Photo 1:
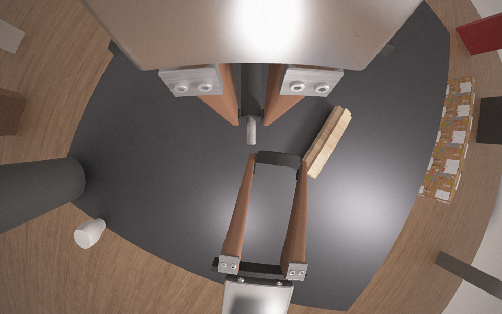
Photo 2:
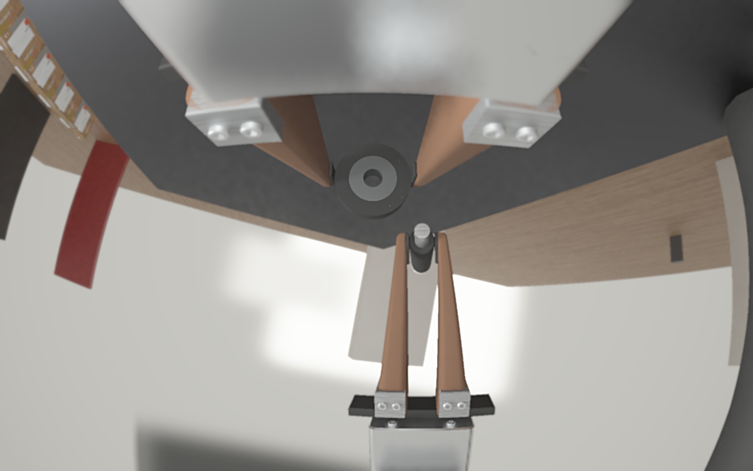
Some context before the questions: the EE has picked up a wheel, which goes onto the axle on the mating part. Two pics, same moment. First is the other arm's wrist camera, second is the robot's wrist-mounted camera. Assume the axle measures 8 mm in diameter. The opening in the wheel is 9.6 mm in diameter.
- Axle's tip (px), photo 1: [251, 144]
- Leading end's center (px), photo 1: [279, 153]
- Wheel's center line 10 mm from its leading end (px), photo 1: [277, 165]
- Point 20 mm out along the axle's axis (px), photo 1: [251, 170]
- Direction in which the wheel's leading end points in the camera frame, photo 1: [0.15, -0.99, 0.04]
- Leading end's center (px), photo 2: [372, 184]
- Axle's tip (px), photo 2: [422, 230]
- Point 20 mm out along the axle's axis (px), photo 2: [422, 217]
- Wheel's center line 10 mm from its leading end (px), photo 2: [372, 178]
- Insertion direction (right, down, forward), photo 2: [0.13, 0.28, 0.95]
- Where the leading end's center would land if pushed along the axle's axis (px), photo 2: [375, 191]
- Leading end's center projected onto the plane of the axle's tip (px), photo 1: [279, 143]
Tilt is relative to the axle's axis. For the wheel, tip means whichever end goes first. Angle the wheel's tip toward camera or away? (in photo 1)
toward
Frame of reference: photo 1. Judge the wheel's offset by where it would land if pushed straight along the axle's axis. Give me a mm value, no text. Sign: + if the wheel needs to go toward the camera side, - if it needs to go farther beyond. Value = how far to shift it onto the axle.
25
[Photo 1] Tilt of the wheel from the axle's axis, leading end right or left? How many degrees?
Right, 8°
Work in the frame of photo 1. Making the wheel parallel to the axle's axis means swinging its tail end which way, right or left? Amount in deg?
Right, 8°
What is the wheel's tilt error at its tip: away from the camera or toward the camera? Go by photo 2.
The tip is off by 9° away from the camera.
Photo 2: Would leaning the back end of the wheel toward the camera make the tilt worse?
Yes
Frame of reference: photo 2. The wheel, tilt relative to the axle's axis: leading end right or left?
Left
